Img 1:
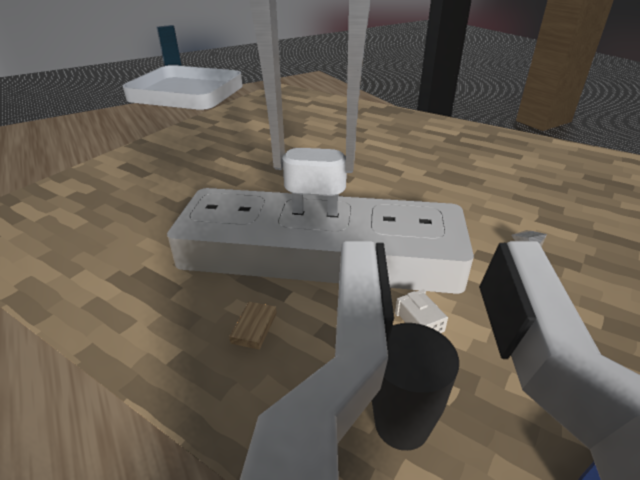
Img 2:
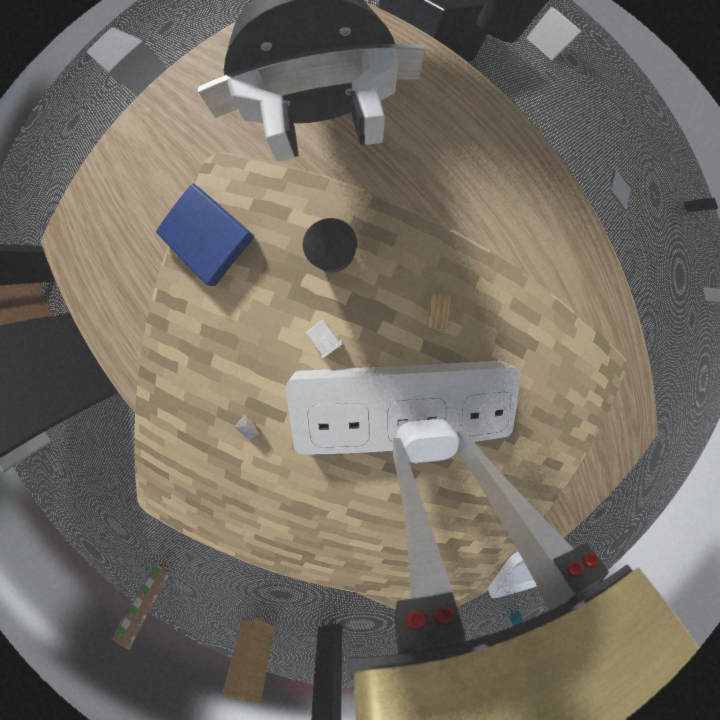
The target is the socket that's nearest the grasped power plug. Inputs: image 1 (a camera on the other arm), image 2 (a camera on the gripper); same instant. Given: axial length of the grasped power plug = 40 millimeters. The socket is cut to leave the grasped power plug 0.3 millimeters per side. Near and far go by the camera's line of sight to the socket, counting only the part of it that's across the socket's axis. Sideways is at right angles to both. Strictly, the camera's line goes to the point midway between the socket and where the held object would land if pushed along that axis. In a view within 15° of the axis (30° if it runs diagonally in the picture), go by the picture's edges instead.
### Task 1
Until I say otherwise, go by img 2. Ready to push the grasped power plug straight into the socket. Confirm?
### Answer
Yes. It's lined up and straight, so slide it straight in.

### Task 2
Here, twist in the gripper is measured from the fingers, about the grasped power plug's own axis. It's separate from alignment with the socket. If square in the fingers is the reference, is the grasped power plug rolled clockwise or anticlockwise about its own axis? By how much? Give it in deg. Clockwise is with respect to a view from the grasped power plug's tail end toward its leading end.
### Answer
0.1° clockwise

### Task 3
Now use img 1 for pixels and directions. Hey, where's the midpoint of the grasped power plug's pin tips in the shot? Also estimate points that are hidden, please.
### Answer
(315, 213)

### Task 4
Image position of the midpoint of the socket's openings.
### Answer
(315, 213)

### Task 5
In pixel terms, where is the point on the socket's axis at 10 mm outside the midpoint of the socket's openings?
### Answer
(315, 200)

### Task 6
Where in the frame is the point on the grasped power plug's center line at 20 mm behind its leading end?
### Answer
(315, 185)

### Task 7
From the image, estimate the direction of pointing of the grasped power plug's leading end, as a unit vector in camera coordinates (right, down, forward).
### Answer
[0.01, 0.81, 0.58]

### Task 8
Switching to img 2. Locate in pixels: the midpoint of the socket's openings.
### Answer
(417, 421)

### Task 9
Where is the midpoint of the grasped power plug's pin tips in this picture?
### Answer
(417, 421)

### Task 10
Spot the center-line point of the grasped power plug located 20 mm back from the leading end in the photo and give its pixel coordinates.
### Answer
(424, 434)

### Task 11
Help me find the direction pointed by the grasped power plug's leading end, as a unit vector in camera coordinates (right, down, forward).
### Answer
[-0.02, -0.23, 0.97]

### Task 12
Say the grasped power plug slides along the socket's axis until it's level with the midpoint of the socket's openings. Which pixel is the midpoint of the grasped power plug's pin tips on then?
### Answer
(417, 421)

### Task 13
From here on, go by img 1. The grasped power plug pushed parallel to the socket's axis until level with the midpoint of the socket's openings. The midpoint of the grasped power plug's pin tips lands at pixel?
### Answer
(315, 213)
